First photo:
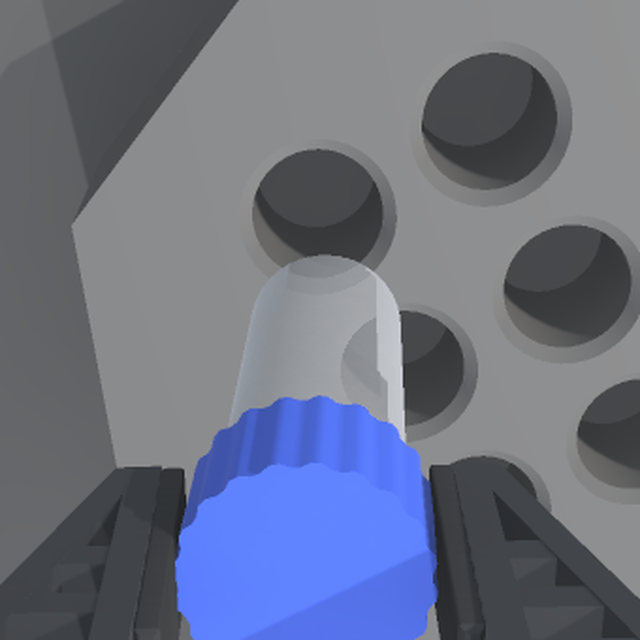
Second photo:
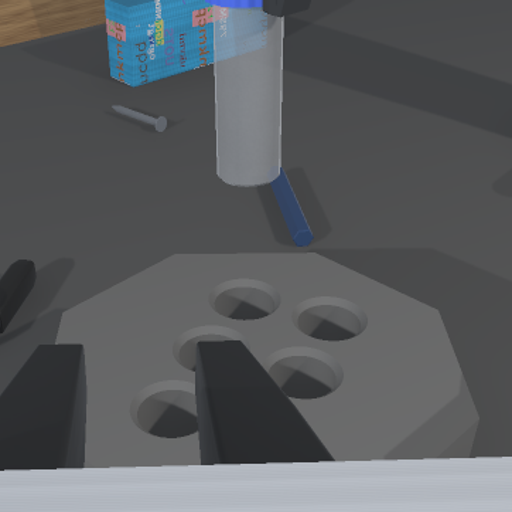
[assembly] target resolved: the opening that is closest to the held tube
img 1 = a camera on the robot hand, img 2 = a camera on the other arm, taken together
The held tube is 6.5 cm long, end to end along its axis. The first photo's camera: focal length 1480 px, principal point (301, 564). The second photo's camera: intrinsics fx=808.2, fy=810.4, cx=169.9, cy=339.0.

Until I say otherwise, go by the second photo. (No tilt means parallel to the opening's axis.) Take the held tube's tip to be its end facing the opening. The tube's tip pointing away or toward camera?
toward
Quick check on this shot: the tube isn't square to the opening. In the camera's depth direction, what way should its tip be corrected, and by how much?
Away from the camera, 2.2°
